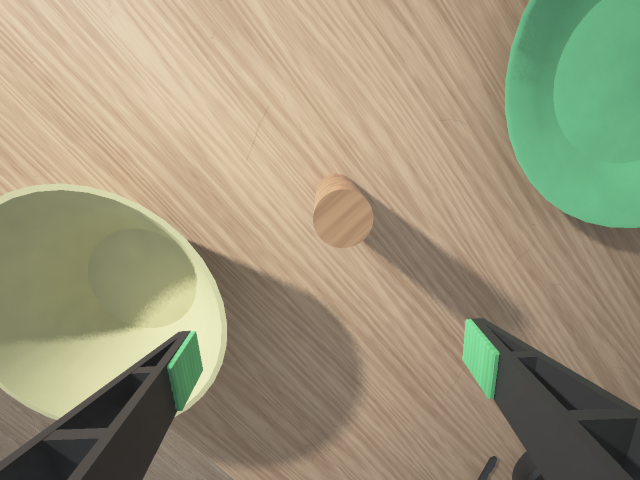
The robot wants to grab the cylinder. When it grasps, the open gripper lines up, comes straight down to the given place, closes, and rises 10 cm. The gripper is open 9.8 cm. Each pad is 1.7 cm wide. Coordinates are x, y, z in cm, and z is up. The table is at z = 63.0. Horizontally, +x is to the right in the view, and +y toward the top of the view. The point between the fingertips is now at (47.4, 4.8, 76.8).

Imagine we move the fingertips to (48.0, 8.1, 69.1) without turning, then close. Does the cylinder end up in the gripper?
Yes.

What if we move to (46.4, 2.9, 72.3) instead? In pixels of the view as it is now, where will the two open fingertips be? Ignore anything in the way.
(213, 328) and (402, 320)

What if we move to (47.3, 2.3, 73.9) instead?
(223, 358) and (428, 349)

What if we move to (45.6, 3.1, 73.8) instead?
(187, 342) and (393, 333)

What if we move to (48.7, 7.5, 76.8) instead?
(227, 284) and (509, 271)
